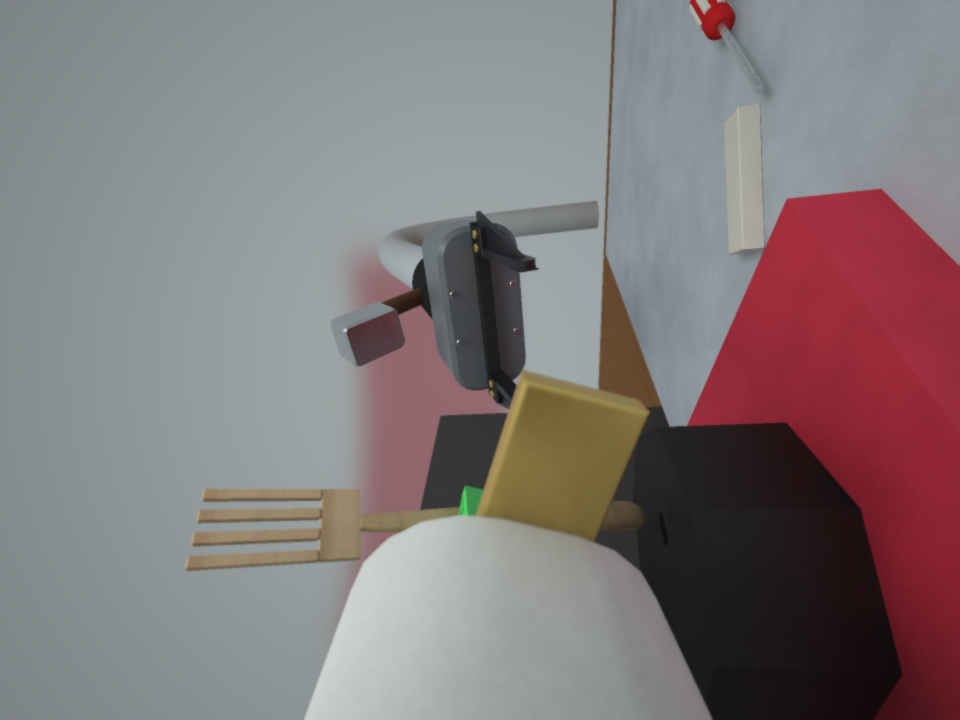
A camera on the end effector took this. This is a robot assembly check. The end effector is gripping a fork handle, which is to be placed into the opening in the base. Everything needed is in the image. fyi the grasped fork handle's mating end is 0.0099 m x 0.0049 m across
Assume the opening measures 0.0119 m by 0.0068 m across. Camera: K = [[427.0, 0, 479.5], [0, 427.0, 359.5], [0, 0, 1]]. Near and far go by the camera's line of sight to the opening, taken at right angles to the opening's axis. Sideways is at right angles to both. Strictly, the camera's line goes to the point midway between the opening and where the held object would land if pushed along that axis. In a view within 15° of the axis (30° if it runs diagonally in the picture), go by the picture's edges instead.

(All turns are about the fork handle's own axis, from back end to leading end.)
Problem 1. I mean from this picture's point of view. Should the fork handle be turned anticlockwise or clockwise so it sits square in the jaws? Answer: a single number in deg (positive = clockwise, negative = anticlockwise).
-27
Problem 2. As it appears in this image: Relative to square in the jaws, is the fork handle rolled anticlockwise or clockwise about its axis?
Clockwise
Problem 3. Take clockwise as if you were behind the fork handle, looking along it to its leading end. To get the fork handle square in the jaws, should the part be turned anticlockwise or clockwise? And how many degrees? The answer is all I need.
27° anticlockwise
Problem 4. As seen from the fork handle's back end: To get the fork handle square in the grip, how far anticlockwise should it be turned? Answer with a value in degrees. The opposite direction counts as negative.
27
